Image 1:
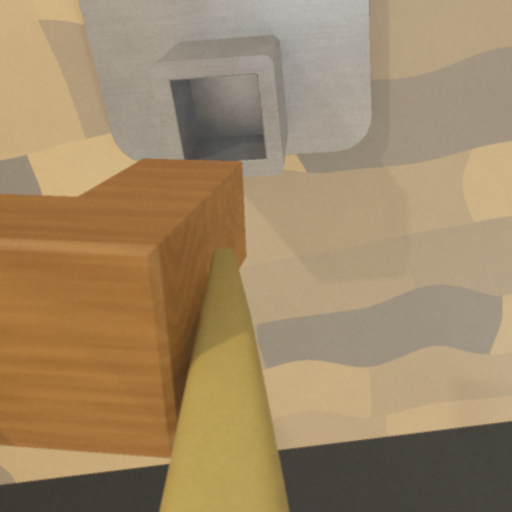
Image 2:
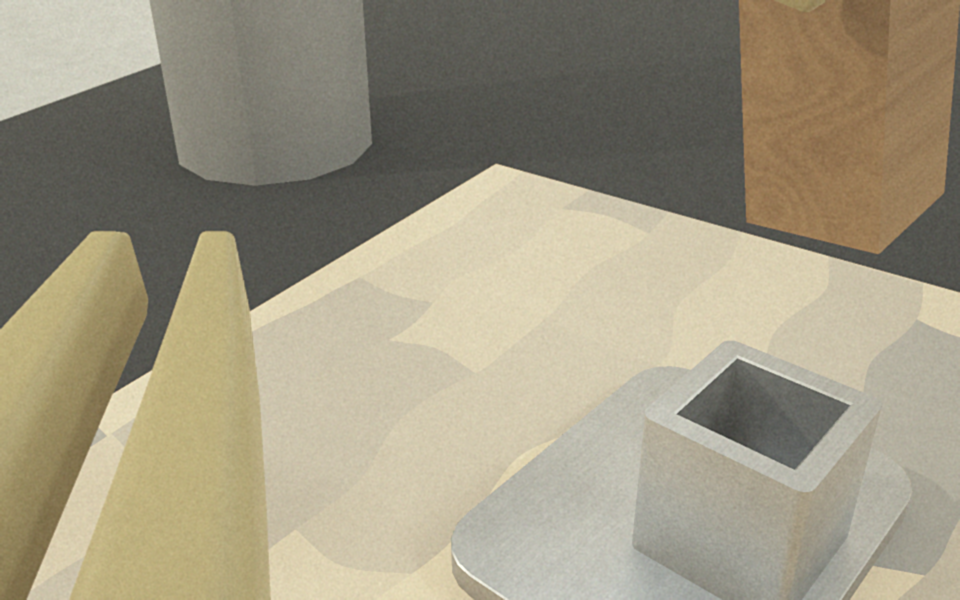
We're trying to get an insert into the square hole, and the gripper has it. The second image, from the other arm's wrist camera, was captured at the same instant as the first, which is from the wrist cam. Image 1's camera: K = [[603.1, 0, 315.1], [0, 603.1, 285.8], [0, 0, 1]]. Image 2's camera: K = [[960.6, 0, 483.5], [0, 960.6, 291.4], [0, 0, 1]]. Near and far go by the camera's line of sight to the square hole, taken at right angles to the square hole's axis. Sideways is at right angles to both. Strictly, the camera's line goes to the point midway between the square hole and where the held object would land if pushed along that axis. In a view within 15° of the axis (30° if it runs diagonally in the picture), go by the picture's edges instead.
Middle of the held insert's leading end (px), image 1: [196, 208]
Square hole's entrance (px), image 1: [219, 121]
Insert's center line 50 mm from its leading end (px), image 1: [96, 309]
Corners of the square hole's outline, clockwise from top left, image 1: [169, 80], [256, 74], [266, 159], [185, 164]
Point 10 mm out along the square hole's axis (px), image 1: [214, 132]
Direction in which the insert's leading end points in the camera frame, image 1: [0.10, -0.40, 0.91]
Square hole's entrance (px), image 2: [763, 408]
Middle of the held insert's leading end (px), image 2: [844, 207]
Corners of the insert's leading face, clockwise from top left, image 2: [746, 222], [815, 168], [944, 192], [878, 254]
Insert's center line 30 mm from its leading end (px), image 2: [849, 16]
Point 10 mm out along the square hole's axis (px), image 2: [771, 363]
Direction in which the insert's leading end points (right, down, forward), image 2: [0.17, 0.85, 0.51]
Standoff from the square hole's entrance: 43.2 mm
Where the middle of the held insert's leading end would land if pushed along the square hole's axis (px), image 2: [799, 424]
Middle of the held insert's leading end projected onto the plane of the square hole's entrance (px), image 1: [222, 146]

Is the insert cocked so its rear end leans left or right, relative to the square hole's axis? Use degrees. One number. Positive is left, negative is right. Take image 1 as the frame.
9

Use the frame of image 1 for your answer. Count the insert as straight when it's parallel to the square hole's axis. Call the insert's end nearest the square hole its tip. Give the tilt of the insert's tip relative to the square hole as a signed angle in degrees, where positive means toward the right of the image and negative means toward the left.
+9°

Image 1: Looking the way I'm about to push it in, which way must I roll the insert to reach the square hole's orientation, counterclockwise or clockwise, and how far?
Counterclockwise, 4°.

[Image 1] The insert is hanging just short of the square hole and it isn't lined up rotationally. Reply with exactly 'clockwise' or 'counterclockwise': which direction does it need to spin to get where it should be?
counterclockwise

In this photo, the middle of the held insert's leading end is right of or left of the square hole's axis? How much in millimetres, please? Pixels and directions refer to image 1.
Right, 3.5 mm

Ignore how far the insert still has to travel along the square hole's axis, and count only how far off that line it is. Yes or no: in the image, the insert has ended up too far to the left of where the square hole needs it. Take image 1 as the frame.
No

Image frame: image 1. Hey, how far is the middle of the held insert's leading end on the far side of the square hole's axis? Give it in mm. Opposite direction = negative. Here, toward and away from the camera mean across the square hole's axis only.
6.0

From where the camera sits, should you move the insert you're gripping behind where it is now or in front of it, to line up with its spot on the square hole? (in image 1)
In front

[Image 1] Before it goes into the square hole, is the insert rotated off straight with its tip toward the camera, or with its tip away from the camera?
It's rotated with its tip away from the camera.

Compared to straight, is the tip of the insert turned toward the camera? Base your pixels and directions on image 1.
No

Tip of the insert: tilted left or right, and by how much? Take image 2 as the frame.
Right by 9°

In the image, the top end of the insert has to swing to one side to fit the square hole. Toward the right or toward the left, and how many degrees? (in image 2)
Toward the right, 9°

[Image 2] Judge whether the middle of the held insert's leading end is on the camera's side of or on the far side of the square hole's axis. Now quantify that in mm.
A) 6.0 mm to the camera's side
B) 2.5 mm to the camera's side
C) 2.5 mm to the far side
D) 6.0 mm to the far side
B
